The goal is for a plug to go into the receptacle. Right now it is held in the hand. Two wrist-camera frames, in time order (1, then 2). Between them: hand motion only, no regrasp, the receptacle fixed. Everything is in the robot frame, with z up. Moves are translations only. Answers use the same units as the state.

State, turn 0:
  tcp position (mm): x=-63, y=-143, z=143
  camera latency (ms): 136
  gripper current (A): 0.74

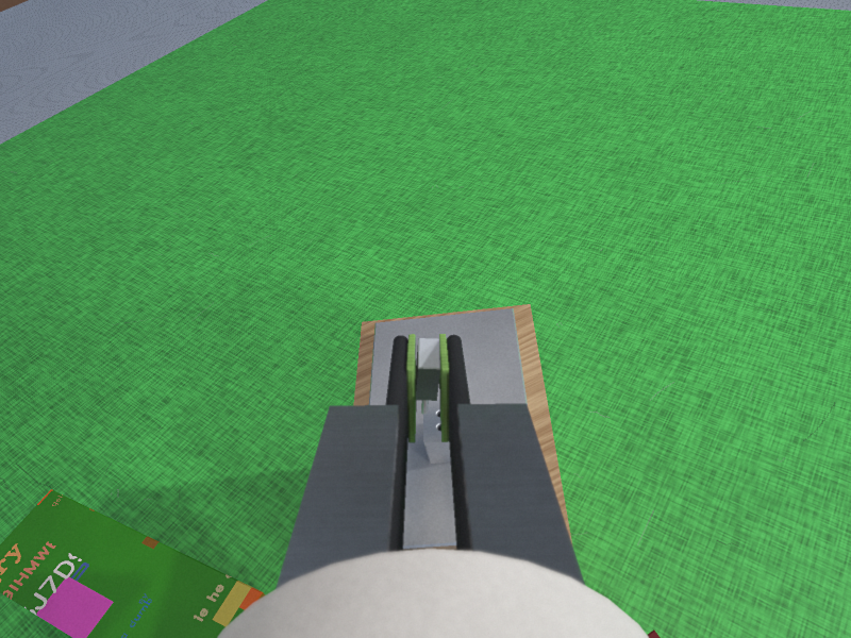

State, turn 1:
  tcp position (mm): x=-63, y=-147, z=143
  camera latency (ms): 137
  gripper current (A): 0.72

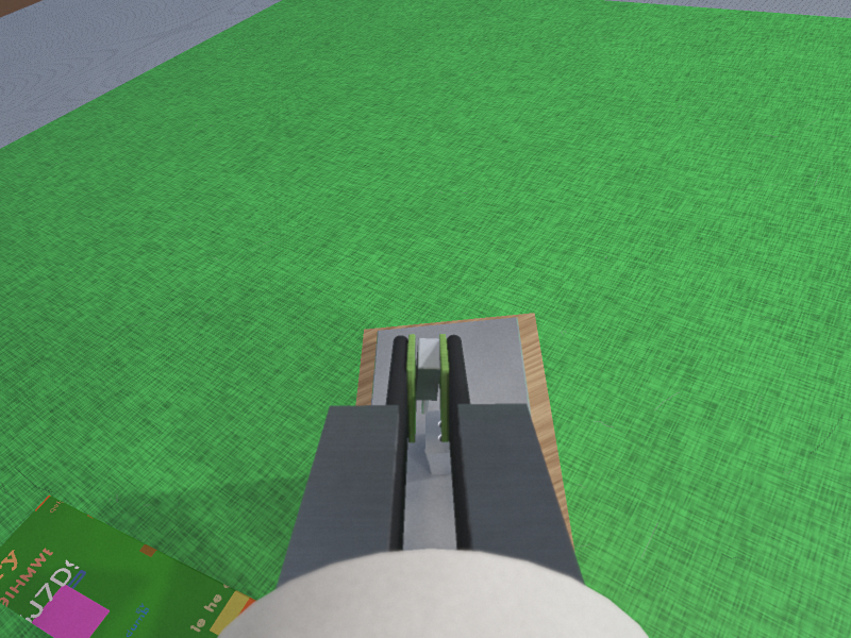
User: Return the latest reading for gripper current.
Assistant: 0.72 A

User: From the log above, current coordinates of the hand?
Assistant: x=-63, y=-147, z=143

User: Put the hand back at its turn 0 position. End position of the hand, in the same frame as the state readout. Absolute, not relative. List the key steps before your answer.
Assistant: Now at x=-63, y=-147, z=143
Move by x=0, y=4, z=0
x: -63 + 0 = -63
y: -147 + 4 = -143
z: 143 + 0 = 143
Answer: x=-63, y=-143, z=143
